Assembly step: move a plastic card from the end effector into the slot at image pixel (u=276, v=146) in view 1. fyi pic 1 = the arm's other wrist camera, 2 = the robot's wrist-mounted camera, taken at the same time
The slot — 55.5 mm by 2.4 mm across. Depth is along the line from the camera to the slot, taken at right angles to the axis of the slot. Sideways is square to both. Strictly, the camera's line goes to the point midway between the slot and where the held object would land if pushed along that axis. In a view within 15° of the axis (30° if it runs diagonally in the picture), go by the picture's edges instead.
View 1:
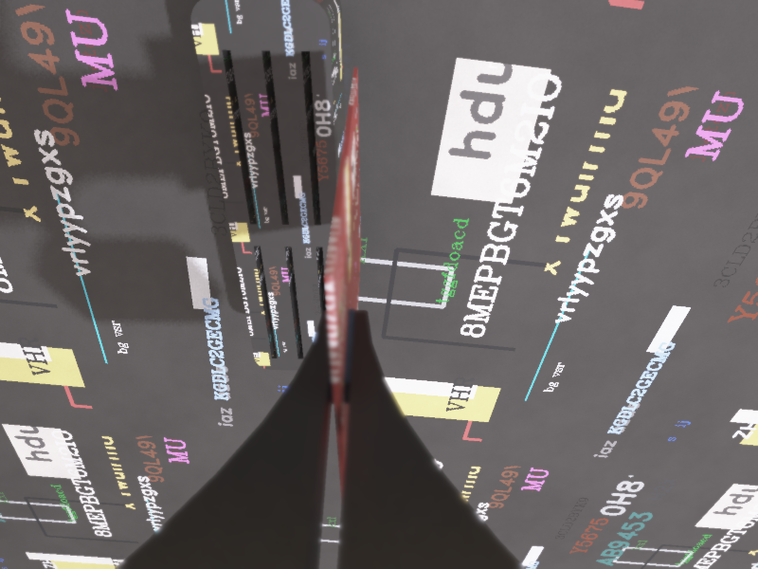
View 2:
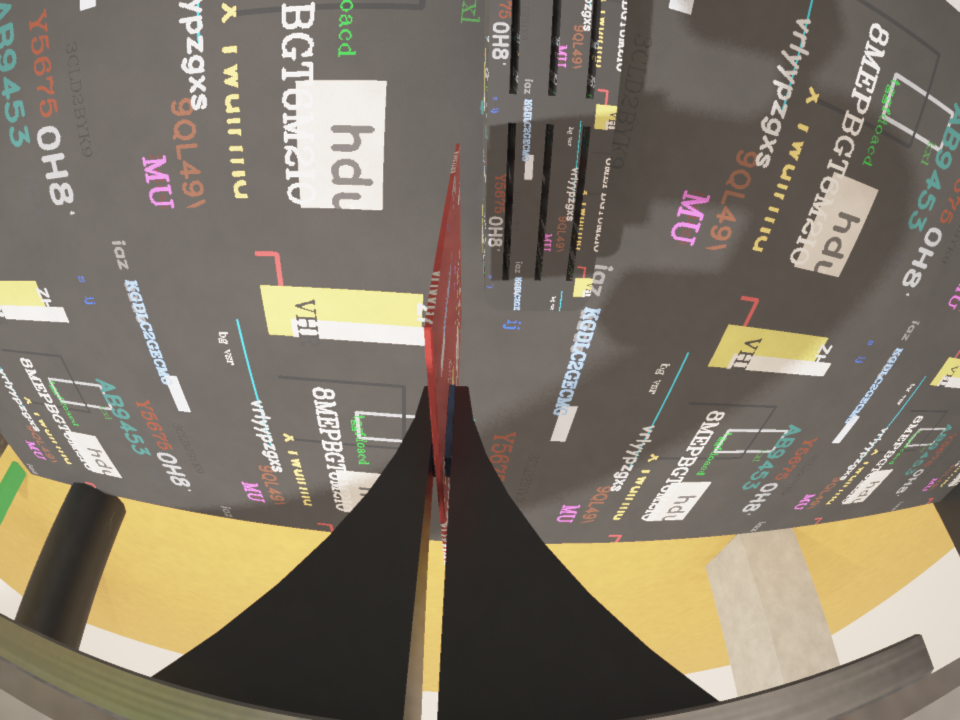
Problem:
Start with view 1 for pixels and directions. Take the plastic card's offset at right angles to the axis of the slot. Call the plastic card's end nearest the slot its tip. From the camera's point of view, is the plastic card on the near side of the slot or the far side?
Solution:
The near side.
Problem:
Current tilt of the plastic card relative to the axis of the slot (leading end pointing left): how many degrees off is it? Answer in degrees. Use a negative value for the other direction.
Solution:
2
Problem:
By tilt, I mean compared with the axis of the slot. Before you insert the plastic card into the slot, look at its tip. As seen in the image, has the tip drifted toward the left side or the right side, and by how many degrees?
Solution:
The left side, 2 degrees
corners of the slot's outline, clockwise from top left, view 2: (546, 124), (554, 124), (540, 280), (534, 280)
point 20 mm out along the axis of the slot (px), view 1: (263, 171)
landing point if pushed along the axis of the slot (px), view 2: (460, 209)
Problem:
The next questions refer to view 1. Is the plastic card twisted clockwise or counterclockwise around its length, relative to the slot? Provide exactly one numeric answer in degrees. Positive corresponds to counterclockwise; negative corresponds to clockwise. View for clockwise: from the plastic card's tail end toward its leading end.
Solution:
0
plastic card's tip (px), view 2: (459, 235)
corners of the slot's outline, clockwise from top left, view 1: (261, 50), (270, 50), (289, 224), (282, 224)
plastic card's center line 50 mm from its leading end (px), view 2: (450, 338)
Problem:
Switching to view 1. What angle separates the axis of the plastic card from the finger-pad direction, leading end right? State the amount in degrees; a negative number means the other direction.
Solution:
0
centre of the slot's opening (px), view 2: (543, 207)
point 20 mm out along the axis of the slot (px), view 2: (553, 235)
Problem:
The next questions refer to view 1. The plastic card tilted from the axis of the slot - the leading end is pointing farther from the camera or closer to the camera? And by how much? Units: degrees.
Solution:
closer, 2°
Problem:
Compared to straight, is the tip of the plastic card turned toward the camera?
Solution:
Yes
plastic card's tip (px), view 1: (357, 168)
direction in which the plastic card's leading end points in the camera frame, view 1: [0.00, -0.62, 0.79]
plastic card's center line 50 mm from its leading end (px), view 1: (350, 275)
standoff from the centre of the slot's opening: 0.019 m
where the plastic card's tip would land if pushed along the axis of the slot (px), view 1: (361, 145)
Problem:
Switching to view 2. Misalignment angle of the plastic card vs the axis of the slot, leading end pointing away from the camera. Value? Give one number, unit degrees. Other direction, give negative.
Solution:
3
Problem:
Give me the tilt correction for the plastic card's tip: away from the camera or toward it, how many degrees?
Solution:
Toward the camera, 3°
